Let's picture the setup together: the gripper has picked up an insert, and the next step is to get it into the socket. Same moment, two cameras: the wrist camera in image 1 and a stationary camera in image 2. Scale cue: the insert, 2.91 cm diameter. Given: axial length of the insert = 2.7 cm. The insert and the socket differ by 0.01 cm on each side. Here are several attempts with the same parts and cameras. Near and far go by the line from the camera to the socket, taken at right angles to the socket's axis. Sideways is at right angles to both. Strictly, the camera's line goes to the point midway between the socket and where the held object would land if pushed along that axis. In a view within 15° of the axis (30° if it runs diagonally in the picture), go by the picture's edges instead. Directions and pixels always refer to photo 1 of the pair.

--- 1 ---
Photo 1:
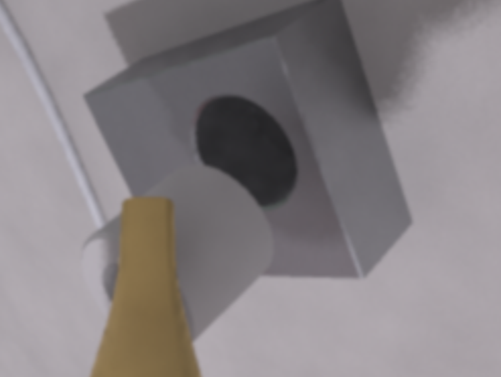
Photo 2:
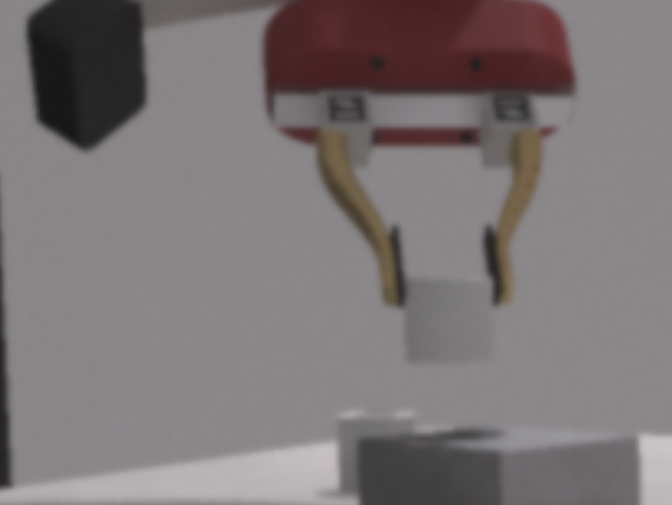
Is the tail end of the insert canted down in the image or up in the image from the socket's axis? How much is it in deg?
0.0°
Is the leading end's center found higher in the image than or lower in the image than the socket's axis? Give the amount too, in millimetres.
Lower, 8.3 mm
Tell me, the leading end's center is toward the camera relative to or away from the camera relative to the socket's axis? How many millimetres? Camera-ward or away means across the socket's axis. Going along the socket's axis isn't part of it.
Toward, 5.8 mm
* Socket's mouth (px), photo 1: (241, 155)
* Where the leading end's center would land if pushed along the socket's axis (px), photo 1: (277, 171)
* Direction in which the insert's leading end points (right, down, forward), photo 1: [0.64, -0.57, 0.51]

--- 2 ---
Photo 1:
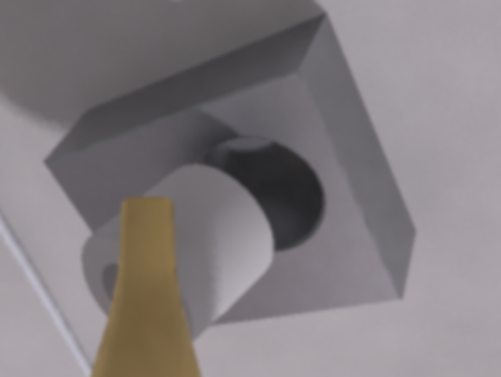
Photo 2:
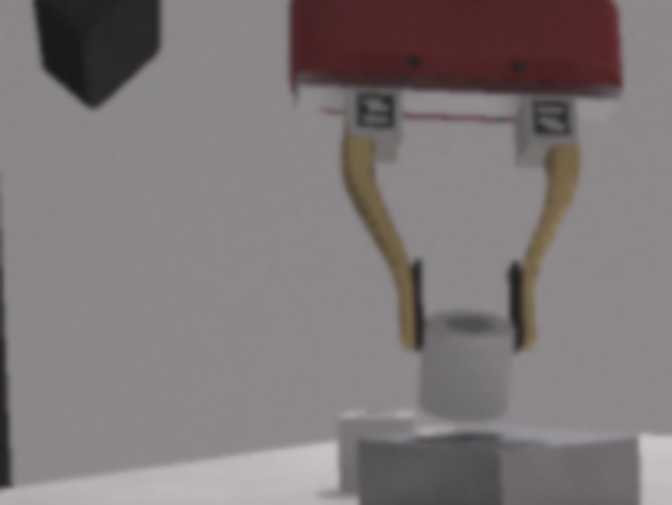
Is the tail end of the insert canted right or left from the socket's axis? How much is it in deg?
Left, 17.3°
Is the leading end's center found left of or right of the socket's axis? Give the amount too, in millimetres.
Left, 5.1 mm
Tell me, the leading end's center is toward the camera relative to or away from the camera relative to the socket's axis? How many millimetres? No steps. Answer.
Away, 2.9 mm
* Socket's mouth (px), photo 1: (255, 197)
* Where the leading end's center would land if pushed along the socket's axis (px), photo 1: (230, 196)
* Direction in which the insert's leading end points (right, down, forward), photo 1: [0.64, -0.57, 0.51]

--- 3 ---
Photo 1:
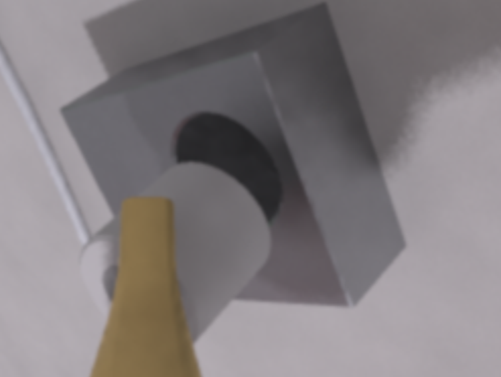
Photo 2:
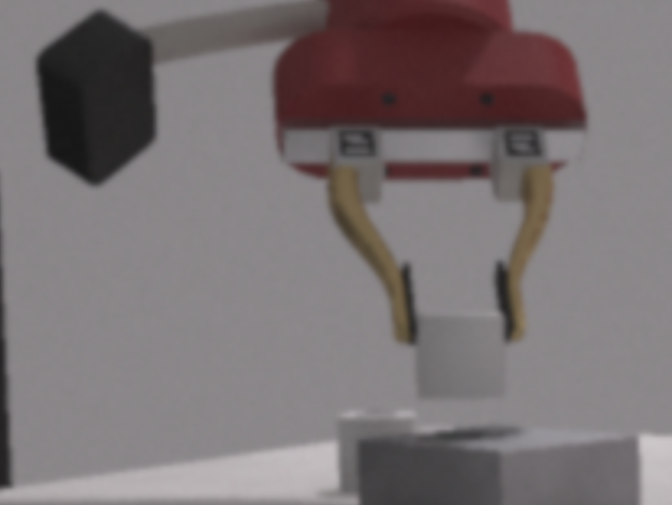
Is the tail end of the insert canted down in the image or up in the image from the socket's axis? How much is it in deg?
Down, 3.3°
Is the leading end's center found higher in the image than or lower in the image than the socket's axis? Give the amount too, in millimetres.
Lower, 6.0 mm
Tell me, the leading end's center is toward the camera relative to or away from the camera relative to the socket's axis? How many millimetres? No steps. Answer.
Toward, 0.8 mm
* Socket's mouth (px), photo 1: (223, 175)
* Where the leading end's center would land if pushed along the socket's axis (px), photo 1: (242, 194)
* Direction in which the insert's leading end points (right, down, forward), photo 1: [0.59, -0.60, 0.54]

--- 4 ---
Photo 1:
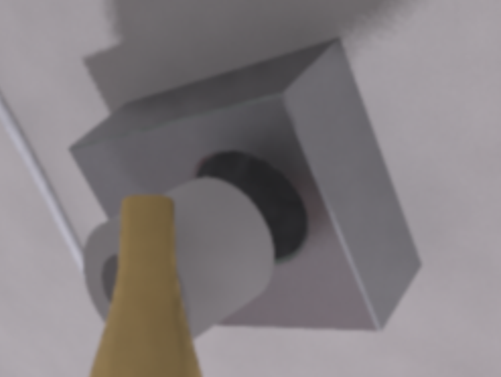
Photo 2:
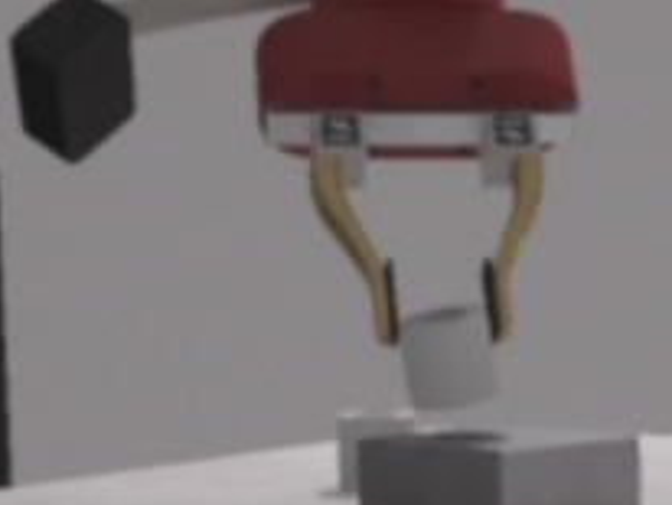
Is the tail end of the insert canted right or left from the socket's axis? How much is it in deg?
Left, 12.7°
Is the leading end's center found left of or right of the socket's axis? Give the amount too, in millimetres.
Right, 0.1 mm
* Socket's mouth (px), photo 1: (246, 210)
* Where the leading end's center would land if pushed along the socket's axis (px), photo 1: (246, 210)
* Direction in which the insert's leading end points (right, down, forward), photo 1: [0.68, -0.40, 0.61]
